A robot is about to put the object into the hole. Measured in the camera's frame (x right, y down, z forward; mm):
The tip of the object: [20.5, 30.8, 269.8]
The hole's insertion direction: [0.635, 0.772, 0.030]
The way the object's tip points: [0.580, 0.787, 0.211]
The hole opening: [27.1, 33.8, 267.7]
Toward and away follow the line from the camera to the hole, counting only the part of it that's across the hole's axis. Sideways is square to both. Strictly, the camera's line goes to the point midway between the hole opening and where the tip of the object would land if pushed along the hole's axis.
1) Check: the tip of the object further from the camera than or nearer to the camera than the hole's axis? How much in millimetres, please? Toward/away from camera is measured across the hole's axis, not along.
2.4 mm further

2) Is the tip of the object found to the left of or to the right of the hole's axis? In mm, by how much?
3.2 mm left

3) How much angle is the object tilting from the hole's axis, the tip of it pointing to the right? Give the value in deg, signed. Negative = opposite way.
-3

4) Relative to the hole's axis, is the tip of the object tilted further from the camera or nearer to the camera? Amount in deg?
11° further
